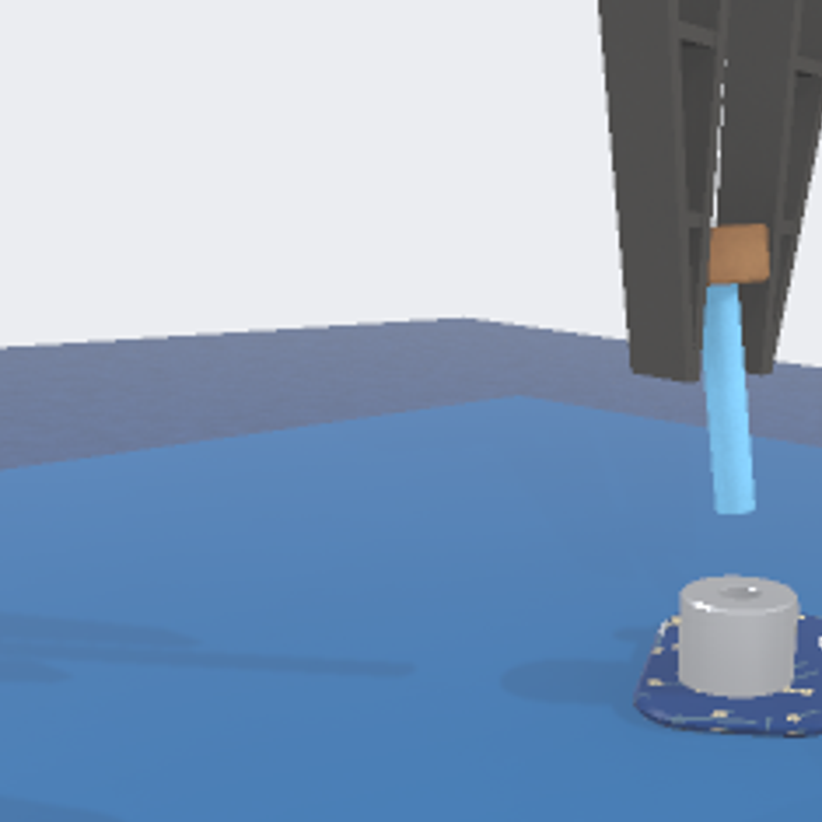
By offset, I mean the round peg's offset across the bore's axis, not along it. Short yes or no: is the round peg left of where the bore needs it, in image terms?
Yes
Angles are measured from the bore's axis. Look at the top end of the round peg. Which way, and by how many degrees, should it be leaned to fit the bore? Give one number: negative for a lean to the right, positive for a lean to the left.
-7.3°
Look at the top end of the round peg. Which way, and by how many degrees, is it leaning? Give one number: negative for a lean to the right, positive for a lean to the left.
+7.3°
